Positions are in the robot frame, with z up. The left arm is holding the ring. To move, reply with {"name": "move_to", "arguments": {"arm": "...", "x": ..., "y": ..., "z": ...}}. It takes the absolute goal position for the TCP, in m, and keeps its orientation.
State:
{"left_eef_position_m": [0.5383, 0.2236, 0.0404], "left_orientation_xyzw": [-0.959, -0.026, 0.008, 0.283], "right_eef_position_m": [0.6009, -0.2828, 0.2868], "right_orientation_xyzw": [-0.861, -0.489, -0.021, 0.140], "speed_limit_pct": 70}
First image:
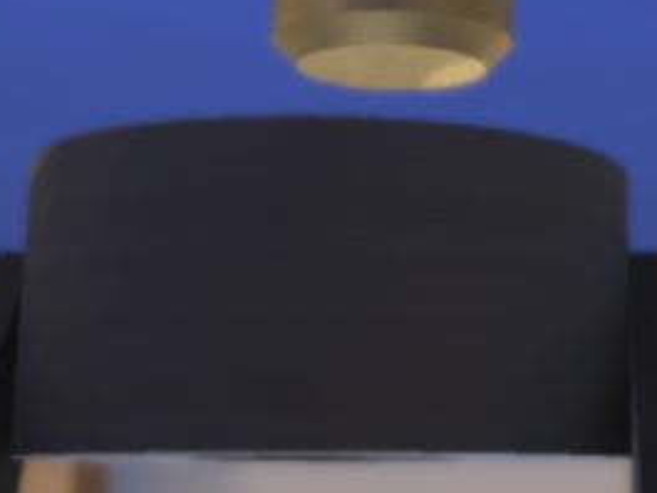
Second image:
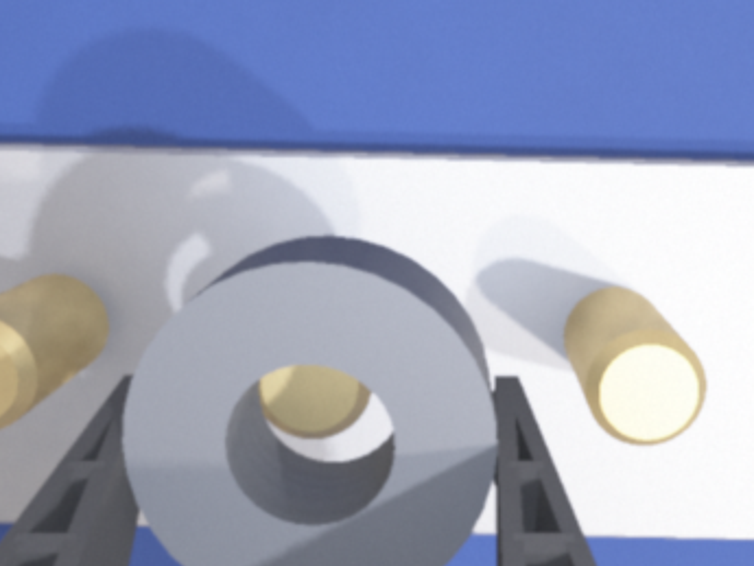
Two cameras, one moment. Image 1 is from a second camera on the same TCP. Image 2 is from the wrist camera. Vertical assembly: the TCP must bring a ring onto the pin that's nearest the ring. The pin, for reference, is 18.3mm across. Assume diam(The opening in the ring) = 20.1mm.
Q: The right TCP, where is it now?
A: [0.6009, -0.2828, 0.2868]
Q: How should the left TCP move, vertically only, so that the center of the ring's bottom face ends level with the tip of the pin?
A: {"name": "move_to", "arguments": {"arm": "left", "x": 0.5383, "y": 0.2236, "z": 0.0324}}
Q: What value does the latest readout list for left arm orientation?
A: [-0.959, -0.026, 0.008, 0.283]
